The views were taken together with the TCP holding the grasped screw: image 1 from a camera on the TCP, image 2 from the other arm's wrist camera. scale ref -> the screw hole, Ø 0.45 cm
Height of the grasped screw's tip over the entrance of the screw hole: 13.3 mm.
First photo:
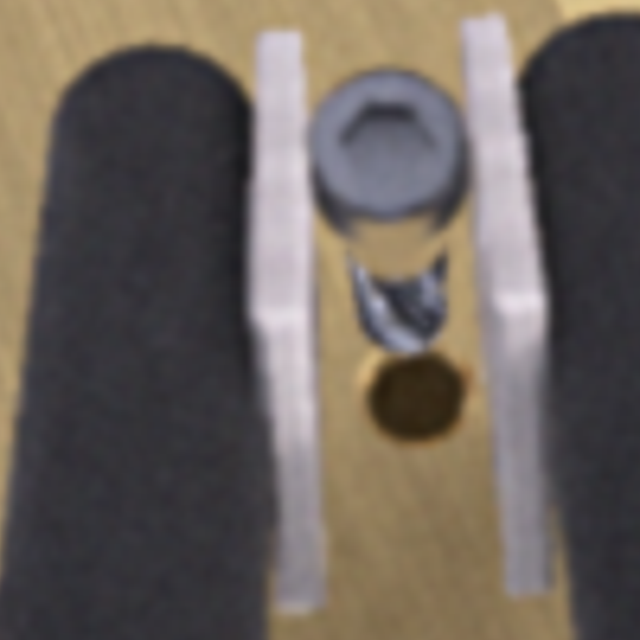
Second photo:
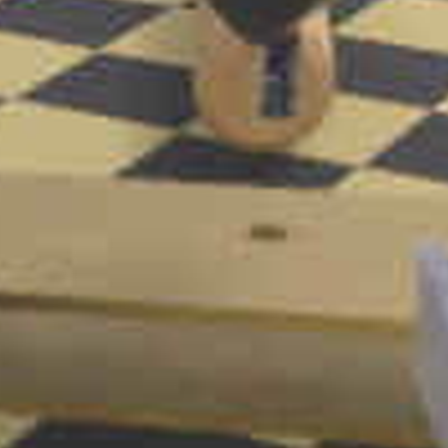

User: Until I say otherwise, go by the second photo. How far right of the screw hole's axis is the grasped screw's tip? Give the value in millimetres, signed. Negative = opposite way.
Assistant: 0.3

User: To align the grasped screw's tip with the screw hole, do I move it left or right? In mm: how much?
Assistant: Left, 0.3 mm

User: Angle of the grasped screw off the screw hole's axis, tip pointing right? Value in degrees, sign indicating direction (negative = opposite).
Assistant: 1

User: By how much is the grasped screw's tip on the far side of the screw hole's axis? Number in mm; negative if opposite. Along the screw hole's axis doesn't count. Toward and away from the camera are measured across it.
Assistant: -0.5
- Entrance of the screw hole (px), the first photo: (415, 391)
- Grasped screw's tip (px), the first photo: (402, 311)
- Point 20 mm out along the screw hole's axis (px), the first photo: (407, 248)
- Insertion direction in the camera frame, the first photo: [0.10, 0.29, 0.95]
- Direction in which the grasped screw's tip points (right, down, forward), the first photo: [0.11, 0.30, 0.95]
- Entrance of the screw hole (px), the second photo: (266, 231)
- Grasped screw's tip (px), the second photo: (277, 114)
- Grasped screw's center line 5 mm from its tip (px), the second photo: (279, 68)
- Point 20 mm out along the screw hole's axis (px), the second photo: (278, 50)
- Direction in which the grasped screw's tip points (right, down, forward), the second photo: [0.01, 0.89, 0.46]
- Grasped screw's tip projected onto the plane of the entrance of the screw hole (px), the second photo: (268, 233)
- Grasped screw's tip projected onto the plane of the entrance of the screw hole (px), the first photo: (408, 401)

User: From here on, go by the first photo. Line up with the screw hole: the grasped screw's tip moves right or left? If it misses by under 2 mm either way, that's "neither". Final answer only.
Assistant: neither
